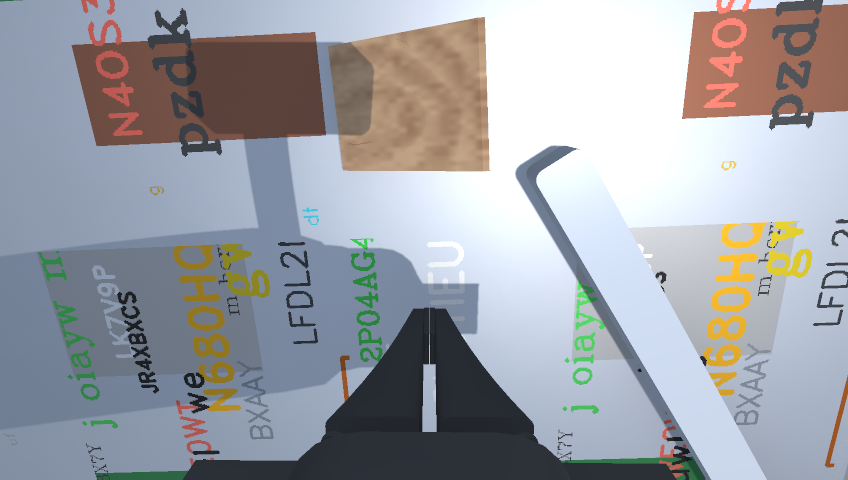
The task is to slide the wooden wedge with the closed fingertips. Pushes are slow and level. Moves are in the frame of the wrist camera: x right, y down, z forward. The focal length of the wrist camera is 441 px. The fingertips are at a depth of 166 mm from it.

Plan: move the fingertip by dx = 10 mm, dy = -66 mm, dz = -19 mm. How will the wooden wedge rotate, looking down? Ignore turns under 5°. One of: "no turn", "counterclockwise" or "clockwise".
counterclockwise
